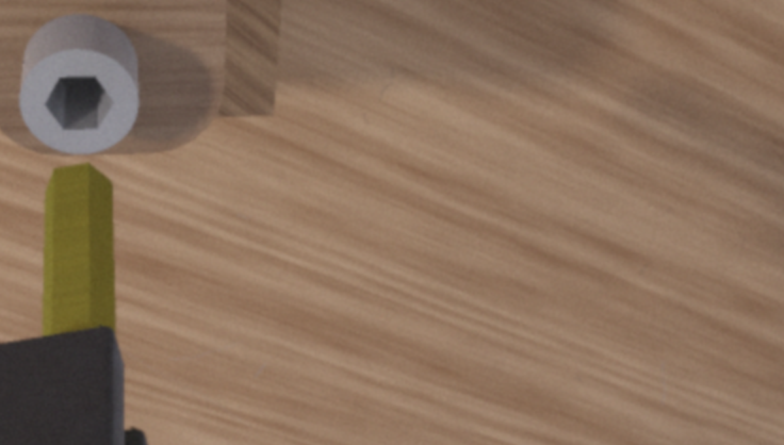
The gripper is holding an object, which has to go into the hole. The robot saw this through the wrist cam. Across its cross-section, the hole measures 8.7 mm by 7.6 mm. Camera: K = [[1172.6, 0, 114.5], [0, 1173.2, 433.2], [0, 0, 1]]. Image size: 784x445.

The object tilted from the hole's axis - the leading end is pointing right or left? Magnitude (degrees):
Left, 2°

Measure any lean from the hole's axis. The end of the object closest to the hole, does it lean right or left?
It leans left.

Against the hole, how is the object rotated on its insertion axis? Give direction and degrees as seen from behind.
Anticlockwise 10°

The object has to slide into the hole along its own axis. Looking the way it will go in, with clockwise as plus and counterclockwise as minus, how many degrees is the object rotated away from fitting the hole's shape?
-10°

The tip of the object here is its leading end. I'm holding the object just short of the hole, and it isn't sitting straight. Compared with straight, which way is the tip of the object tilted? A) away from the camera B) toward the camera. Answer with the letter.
B

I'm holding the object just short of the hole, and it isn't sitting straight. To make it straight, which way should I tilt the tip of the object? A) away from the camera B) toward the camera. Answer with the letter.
A

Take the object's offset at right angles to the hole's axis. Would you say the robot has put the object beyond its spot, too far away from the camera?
Yes

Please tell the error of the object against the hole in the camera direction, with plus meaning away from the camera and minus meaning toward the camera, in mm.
+3.7 mm
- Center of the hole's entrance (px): (79, 103)
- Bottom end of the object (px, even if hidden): (78, 183)
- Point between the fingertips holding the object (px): (71, 398)
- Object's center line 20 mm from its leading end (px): (78, 312)
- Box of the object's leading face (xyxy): [50, 163, 106, 203]
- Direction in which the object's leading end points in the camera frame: [-0.02, -0.83, 0.55]
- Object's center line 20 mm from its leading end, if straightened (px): (74, 293)
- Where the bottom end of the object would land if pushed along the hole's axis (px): (80, 129)
